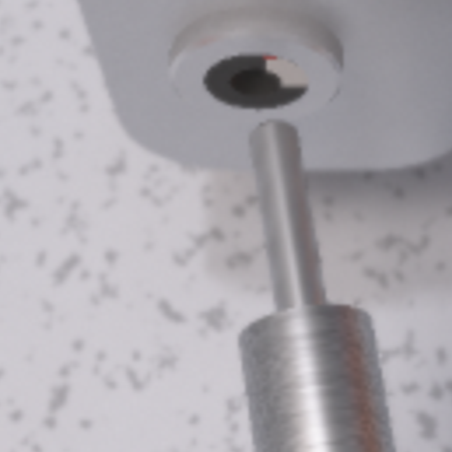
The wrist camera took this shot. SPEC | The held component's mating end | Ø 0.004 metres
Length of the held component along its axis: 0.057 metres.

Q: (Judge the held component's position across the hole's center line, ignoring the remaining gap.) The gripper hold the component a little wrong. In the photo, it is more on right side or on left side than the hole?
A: Right side
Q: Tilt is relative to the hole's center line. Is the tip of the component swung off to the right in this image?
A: No.
